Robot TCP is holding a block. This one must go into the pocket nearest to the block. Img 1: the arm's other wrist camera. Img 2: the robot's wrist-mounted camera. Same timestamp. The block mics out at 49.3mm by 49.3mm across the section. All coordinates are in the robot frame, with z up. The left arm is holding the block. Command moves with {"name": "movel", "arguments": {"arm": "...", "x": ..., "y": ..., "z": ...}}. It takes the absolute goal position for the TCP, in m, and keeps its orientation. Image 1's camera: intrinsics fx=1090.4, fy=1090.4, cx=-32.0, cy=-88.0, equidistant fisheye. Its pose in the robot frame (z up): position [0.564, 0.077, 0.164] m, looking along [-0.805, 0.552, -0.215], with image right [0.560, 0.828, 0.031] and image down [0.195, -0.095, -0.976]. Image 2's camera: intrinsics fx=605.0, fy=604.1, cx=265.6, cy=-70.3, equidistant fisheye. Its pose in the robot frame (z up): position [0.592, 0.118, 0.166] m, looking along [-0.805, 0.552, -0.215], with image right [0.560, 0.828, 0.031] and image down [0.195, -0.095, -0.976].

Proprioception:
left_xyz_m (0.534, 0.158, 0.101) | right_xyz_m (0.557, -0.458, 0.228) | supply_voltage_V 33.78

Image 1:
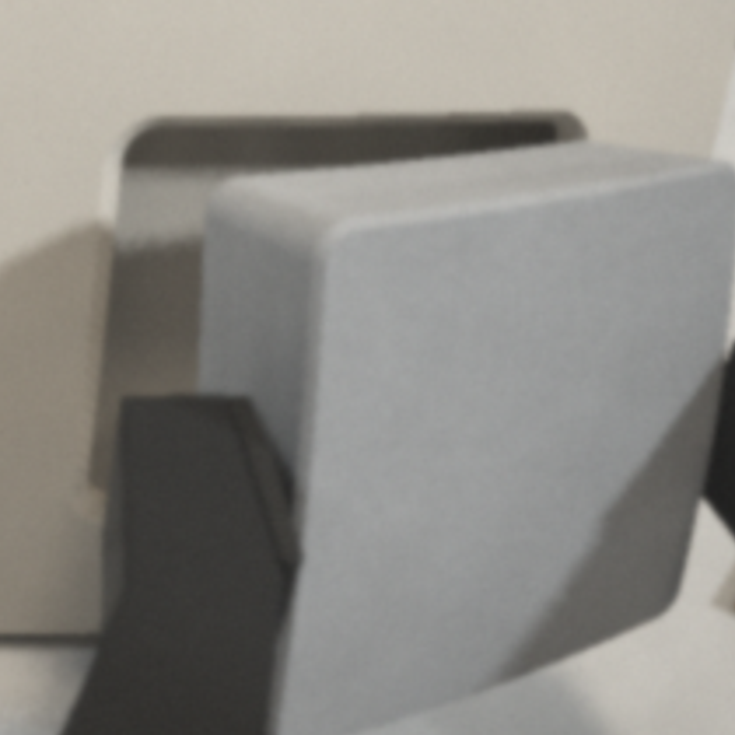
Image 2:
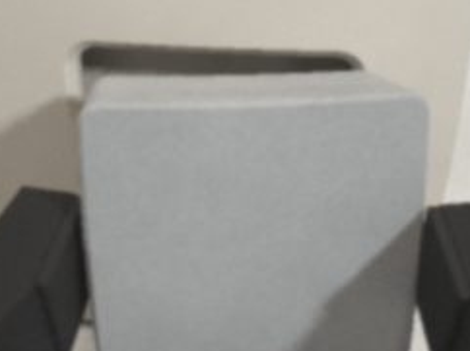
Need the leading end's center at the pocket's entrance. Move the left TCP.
{"name": "movel", "arguments": {"arm": "left", "x": 0.522, "y": 0.160, "z": 0.101}}
